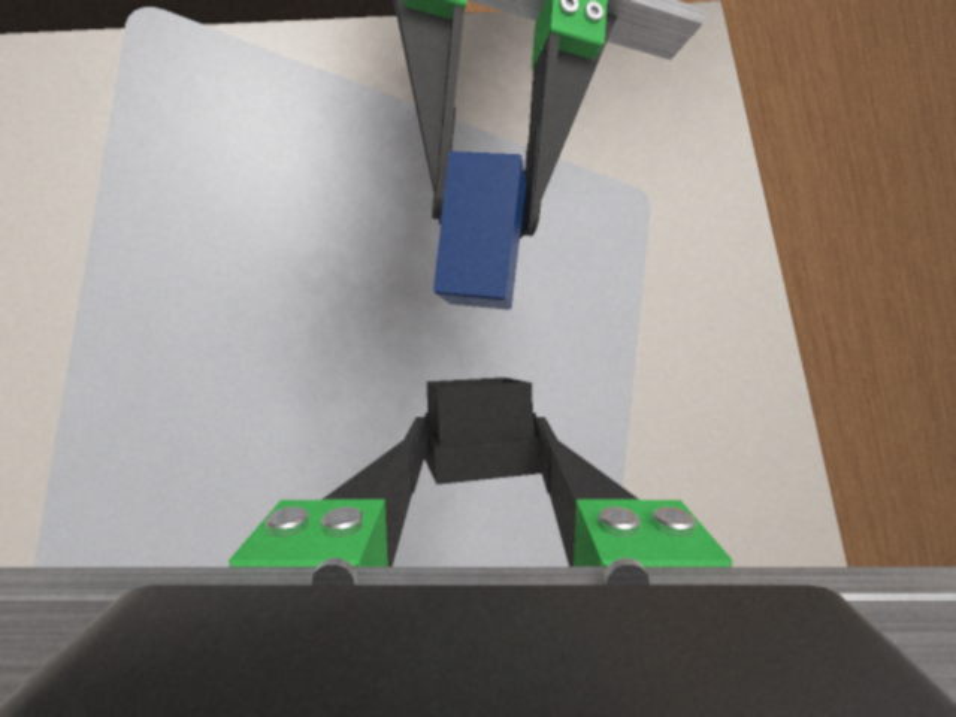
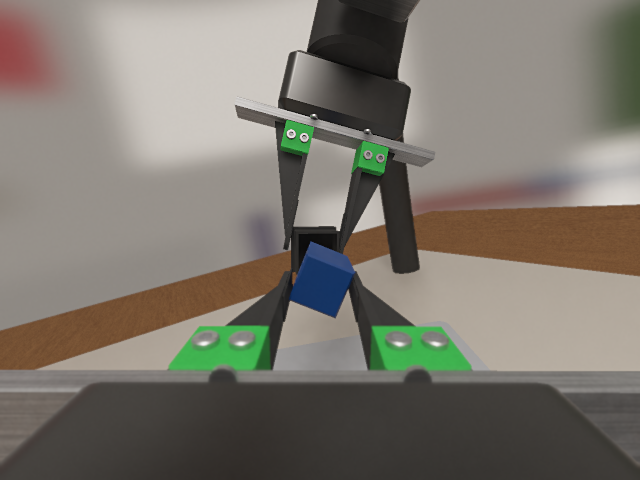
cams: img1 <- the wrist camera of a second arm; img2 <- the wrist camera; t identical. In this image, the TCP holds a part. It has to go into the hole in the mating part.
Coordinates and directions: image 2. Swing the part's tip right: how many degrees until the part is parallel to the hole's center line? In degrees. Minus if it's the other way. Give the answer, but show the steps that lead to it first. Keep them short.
Tip at (321,266)
30 mm back along its center line: (321,280)
If it were straight, that would be at (333,279)
The difference has a component of 11.4 px left
At about 2.39 px/mm, that's 11.4 / 2.39 = 4.8 mm
Its back end leans asin(4.8 / 30) = 9° that way, so its tip points right
Final answer: -9
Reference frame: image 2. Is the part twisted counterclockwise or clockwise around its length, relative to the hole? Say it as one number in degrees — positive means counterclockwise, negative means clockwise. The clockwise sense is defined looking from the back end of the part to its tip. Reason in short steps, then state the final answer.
Across its tip, its midline runs from (304,259) to (338,273)
Matched to the hole, that would run from (303,266) to (339,266)
So it's rolled about 22° clockwise
Final answer: -22
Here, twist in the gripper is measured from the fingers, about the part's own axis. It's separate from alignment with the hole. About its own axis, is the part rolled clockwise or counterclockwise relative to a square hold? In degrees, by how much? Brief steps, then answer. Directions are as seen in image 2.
Across its tip, its midline runs from (304,259) to (338,273)
Square in the fingers, that would run from (303,266) to (339,266)
So it's rolled about 22° clockwise
Final answer: Clockwise, 22 degrees
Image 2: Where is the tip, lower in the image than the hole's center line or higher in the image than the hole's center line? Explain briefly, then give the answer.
Tip at (321,266), hole at (317,253)
Gap along the axis ≈ 22.5 mm
Pushed straight in, it lands at (315,259)
Its miss has a component of 6.3 px down in the image
Scale that way ≈ 1.72 px/mm
Offset = 6.3 / 1.72 = 3.7 mm
Final answer: Lower
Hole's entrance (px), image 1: (475,381)
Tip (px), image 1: (474,302)
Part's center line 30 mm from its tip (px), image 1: (486,199)
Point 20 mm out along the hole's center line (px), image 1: (472,310)
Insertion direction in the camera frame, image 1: [0.04, 1.00, 0.04]
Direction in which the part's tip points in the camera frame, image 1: [-0.11, 0.99, -0.01]
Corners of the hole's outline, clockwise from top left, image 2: (298,233), (337,233), (336,271), (298,272)
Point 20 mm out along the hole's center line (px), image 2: (323,258)
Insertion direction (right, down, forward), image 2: [-0.16, -0.11, 0.98]
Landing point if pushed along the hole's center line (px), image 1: (477,380)
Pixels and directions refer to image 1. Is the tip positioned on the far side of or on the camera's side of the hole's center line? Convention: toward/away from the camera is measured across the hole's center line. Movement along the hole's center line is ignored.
Far side
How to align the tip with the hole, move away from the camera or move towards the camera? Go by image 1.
Towards
